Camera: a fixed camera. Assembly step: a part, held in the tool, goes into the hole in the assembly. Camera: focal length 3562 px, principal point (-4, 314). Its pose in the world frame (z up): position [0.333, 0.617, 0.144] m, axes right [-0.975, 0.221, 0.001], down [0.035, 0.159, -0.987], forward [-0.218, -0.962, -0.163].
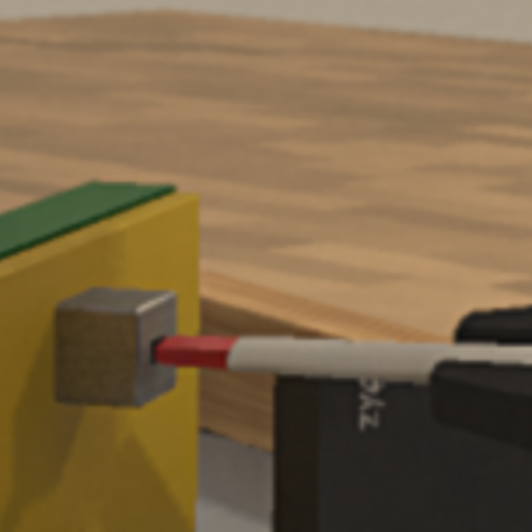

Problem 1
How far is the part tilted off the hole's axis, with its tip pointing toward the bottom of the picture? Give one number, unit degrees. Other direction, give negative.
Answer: 1
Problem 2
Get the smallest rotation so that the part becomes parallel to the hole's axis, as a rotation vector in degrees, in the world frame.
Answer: [-1, -1, 2]
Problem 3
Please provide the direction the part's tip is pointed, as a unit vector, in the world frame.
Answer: [0.82, -0.58, -0.02]
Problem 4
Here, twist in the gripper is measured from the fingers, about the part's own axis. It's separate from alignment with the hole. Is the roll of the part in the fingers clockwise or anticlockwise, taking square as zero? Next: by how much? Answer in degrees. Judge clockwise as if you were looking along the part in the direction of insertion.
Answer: Hard to tell from this view: somewhere between 16° clockwise and 21° anticlockwise. I'd look again from closer, or from another side.
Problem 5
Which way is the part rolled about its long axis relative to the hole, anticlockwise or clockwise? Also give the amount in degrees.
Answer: Unclear from this view: somewhere between 25° clockwise and 13° anticlockwise. A closer look or another angle would help.
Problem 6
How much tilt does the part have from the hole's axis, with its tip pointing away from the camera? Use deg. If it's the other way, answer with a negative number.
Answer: 2
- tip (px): (161, 349)
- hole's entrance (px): (158, 349)
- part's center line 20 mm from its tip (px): (285, 356)
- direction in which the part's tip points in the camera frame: [-0.92, -0.04, 0.38]
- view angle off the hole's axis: 72°
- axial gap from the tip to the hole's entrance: 0.6 mm
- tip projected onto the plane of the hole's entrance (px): (158, 349)
